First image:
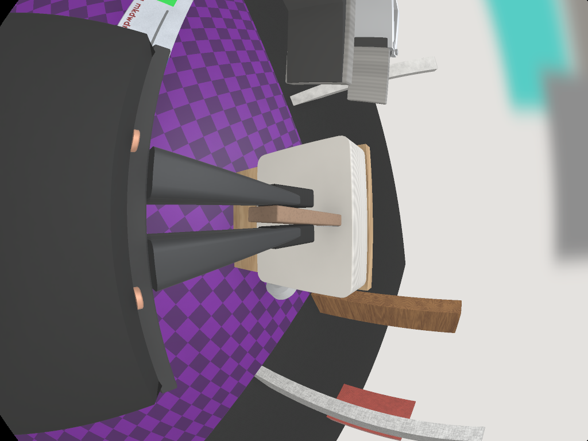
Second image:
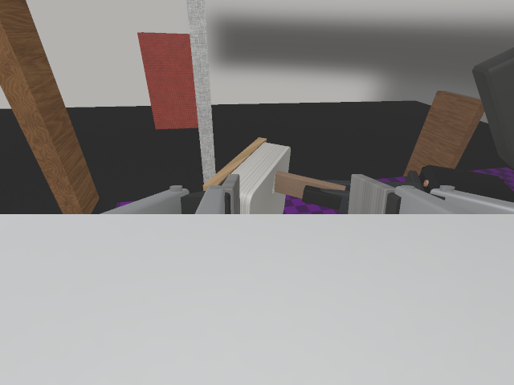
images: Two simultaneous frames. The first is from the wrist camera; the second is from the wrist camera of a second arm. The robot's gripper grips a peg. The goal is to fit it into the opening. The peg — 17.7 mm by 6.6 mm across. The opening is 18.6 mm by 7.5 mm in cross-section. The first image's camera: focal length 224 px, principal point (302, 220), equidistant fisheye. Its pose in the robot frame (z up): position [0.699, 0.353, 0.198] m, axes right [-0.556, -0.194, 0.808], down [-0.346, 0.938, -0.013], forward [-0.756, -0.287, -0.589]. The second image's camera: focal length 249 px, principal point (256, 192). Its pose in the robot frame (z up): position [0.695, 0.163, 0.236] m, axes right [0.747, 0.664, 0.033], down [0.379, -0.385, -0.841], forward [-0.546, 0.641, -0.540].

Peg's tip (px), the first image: (328, 220)
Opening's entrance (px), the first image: (326, 220)
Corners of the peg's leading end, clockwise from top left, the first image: (316, 215), (341, 214), (341, 225), (316, 225)
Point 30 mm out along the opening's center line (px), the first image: (296, 220)
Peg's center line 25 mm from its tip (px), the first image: (304, 217)
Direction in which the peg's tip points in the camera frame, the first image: [0.59, 0.05, 0.81]
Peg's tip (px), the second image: (276, 181)
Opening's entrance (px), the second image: (274, 183)
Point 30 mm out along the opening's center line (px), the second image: (309, 191)
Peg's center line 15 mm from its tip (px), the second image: (293, 185)
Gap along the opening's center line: 1.4 mm
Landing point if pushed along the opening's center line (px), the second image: (274, 180)
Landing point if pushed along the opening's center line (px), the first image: (329, 220)

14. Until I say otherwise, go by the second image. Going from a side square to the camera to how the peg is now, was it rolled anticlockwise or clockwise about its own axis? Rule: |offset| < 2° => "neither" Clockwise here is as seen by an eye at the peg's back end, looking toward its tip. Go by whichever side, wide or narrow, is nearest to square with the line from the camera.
Anticlockwise

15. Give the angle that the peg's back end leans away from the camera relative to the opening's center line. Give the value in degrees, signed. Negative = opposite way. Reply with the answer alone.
-2

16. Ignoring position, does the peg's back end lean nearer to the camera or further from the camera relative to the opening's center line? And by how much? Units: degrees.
2° nearer

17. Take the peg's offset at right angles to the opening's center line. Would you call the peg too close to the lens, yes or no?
Yes

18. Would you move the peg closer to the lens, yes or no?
No

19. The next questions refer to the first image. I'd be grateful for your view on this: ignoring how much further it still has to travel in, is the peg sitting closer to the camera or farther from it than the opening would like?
closer
